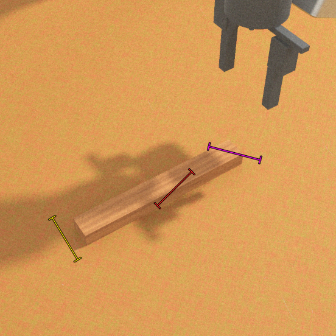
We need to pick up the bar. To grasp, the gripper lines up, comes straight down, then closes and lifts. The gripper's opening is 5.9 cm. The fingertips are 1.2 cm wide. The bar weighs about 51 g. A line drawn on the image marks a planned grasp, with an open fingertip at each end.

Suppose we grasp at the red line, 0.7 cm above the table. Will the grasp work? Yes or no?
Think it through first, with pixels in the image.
Open fingertips: (157, 205) and (191, 171)
Way in: a finger hits the bar at (154, 200).
Answer: No
